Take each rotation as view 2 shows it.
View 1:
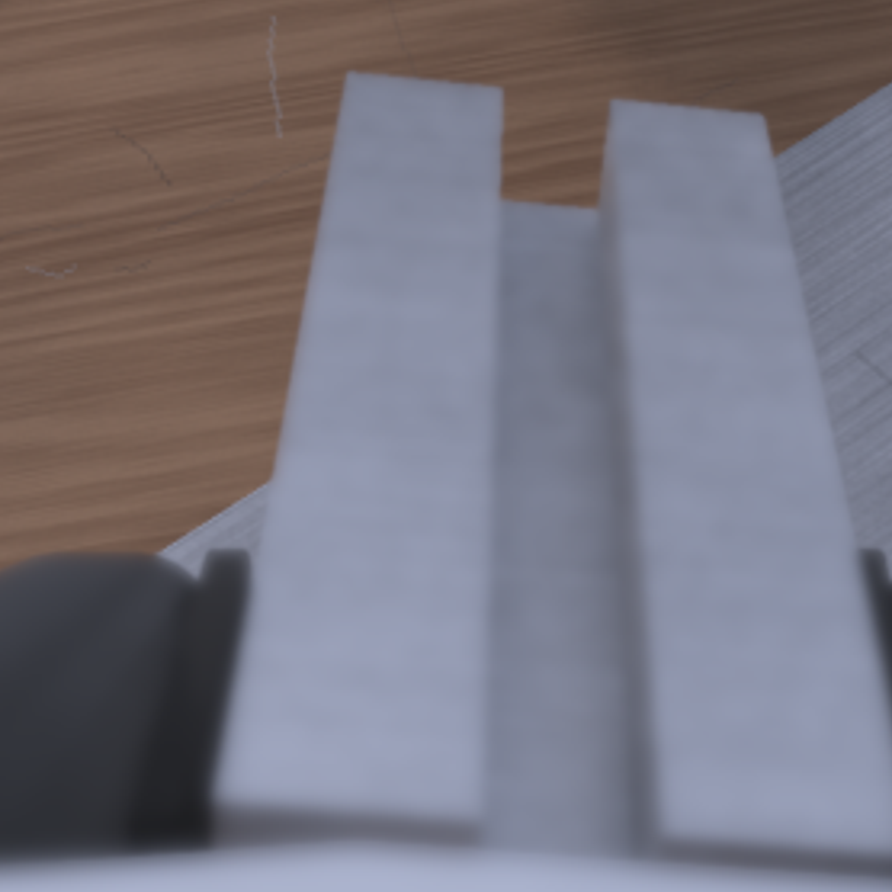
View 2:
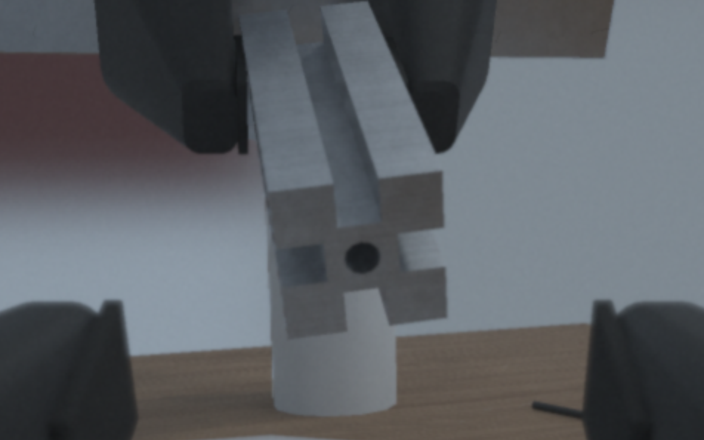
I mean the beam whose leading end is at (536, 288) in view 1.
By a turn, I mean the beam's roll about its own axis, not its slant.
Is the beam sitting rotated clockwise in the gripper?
no
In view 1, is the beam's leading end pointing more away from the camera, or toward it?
away
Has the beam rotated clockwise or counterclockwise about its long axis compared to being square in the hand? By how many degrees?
7 degrees counterclockwise
